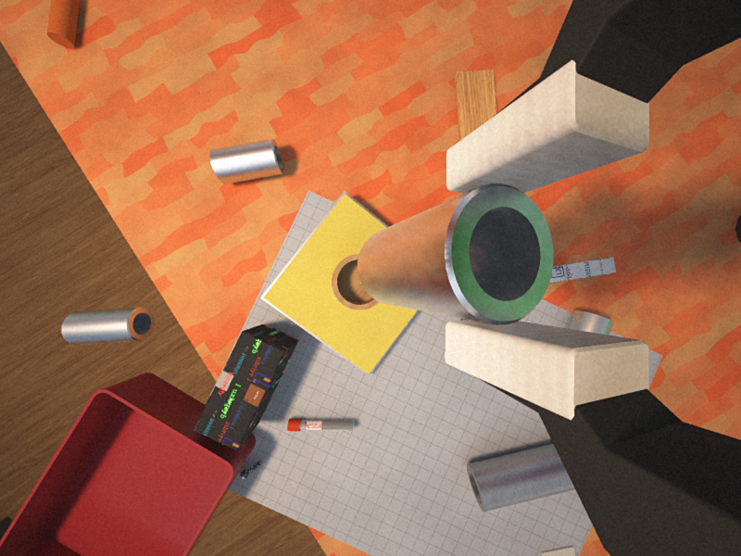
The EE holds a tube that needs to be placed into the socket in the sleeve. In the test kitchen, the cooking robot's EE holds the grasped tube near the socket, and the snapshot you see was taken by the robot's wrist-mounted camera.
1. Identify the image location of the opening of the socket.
(359, 282)
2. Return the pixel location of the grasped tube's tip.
(393, 266)
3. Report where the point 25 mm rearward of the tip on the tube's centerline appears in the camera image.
(427, 262)
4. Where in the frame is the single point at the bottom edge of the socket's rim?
(359, 304)
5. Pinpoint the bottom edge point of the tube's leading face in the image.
(393, 304)
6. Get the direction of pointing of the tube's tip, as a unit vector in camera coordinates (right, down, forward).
[-0.36, 0.00, 0.93]
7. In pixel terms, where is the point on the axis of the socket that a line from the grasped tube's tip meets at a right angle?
(372, 290)
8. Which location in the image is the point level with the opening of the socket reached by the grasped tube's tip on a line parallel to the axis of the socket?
(371, 268)
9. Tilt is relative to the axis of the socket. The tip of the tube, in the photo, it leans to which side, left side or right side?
left
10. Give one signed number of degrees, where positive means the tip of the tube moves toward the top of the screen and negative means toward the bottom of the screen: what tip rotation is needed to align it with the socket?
2
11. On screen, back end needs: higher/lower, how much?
Lower, 2°
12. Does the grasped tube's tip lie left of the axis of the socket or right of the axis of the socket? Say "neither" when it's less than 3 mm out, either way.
Right
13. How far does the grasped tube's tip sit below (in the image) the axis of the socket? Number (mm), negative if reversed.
-9.7
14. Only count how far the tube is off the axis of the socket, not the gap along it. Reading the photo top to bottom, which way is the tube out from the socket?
Toward the top
